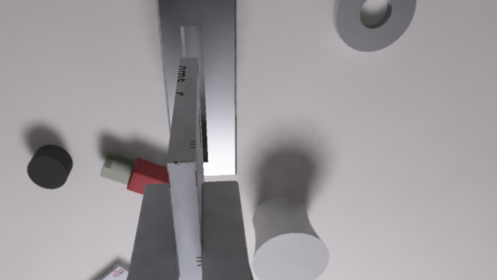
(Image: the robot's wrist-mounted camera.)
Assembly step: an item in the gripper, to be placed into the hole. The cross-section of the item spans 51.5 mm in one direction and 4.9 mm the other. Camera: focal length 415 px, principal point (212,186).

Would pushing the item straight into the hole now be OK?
Yes. It's lined up and straight, so slide it straight in.
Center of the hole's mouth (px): (195,101)
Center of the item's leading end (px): (194,138)
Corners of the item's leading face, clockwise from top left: (180,57), (197,57), (205,203), (191,203)
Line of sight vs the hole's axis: 23.2°
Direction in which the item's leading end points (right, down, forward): [-0.02, -0.57, 0.82]
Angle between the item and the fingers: 0.0°
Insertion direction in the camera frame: [-0.03, -0.57, 0.82]
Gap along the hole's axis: 28.4 mm
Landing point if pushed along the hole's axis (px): (195,102)
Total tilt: 0.3°
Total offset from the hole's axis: 0.5 mm
